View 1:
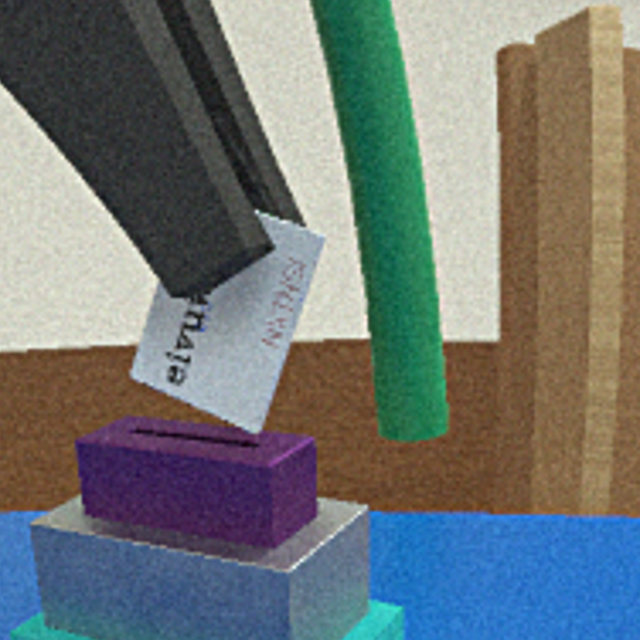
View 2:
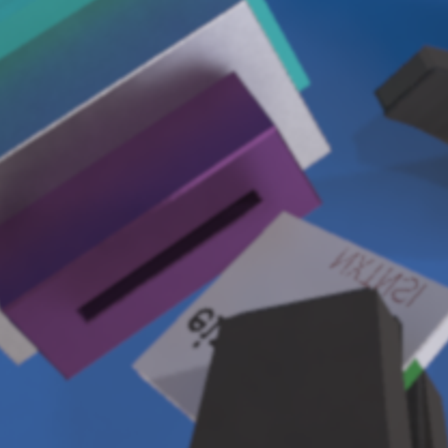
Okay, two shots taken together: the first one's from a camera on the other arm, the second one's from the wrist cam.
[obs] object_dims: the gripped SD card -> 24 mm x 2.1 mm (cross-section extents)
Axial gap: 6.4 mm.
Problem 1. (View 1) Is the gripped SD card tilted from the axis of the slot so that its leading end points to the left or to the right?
Left
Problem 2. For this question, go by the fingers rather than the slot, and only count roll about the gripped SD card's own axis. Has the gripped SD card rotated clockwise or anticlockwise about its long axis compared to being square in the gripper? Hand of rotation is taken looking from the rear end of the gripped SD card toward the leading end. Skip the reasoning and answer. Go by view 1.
Clockwise
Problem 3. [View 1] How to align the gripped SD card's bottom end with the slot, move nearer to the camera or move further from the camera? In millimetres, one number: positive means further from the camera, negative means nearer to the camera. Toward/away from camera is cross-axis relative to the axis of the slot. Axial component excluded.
3.2
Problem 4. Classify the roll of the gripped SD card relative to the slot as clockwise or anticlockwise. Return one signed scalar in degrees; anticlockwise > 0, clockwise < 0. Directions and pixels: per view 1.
0
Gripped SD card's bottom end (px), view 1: (193, 404)
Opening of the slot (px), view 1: (192, 436)
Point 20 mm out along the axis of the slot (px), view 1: (182, 316)
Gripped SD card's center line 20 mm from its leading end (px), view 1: (231, 284)
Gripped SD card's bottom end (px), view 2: (214, 290)
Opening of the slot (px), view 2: (171, 256)
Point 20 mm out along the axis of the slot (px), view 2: (233, 375)
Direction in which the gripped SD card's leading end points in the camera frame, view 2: [-0.58, -0.08, 0.81]
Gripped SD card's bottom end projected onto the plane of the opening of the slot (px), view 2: (196, 256)
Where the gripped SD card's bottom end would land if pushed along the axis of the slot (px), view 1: (196, 442)
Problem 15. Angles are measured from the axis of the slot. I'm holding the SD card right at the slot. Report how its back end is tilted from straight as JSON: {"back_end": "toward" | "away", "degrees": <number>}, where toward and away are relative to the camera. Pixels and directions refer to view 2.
{"back_end": "toward", "degrees": 14}
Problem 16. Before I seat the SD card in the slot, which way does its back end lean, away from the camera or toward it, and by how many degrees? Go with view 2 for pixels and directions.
Toward the camera, by 14 degrees.
